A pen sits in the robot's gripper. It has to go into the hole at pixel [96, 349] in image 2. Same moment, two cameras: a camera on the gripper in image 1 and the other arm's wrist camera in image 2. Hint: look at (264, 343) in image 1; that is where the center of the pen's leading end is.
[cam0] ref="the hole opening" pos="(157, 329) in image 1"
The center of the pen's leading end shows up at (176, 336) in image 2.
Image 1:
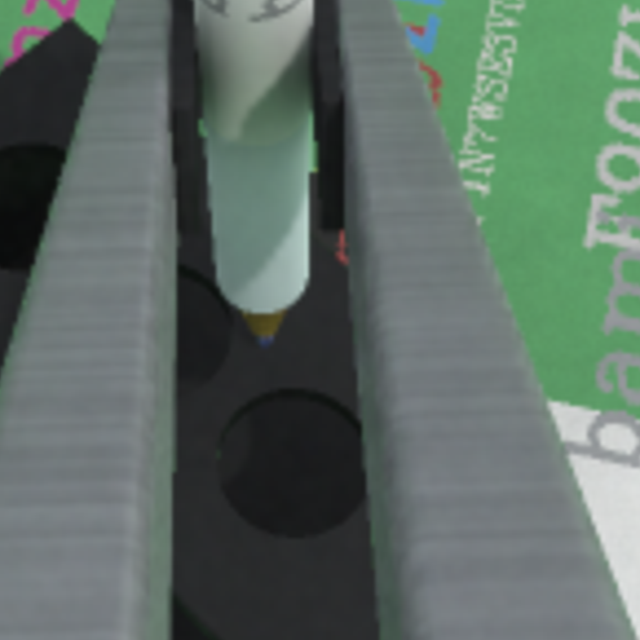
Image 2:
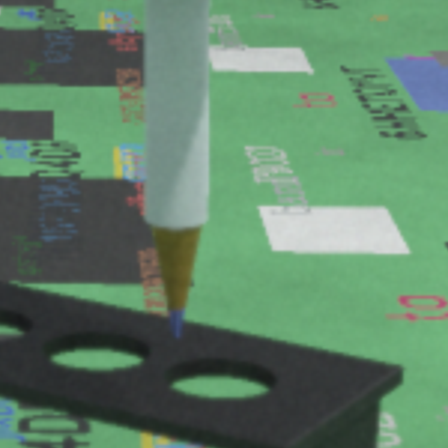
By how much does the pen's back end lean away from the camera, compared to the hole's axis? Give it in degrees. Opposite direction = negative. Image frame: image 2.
-1
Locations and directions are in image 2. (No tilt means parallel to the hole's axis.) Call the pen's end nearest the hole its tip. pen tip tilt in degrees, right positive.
2
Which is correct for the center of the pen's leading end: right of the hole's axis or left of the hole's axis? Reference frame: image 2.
right
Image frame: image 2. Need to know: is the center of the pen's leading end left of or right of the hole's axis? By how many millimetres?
right, 13.0 mm
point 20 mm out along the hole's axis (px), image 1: (153, 254)
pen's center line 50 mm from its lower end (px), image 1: (257, 134)
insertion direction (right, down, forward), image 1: [-0.03, 0.51, 0.86]
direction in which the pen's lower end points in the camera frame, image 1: [0.02, 0.51, 0.86]
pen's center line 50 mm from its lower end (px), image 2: (176, 25)
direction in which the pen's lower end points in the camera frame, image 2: [0.01, 0.90, 0.44]
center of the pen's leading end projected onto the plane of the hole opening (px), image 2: (176, 350)
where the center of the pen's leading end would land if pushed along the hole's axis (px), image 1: (264, 351)
